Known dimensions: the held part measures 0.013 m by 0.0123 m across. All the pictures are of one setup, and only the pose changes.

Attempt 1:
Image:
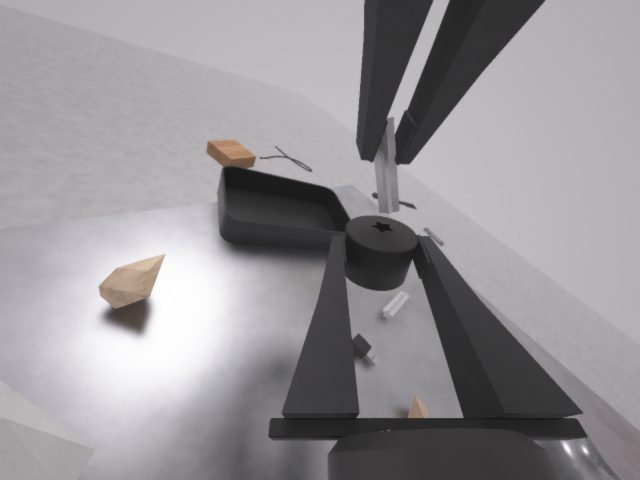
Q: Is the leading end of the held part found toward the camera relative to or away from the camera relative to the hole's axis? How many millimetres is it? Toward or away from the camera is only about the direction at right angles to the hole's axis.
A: Away, 0.9 mm
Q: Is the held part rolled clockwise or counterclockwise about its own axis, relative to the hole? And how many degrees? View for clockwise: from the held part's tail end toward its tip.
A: Clockwise, 0.2°
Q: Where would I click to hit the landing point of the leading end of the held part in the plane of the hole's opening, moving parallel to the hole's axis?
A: x=385, y=227
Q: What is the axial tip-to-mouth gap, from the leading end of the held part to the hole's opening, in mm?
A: 12.4 mm

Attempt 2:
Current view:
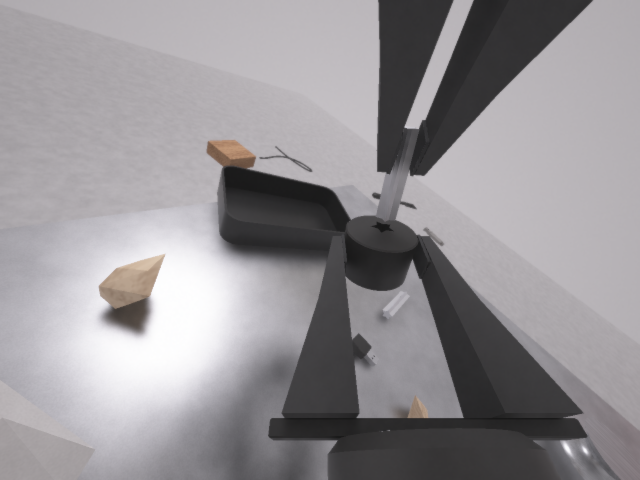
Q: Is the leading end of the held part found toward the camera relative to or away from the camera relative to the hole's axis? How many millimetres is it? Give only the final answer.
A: Away, 0.1 mm
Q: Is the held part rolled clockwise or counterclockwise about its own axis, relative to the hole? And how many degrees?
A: 0.0°
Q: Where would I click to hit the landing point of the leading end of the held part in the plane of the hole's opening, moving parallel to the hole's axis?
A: x=383, y=227
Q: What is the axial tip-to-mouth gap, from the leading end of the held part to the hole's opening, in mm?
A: 7.5 mm
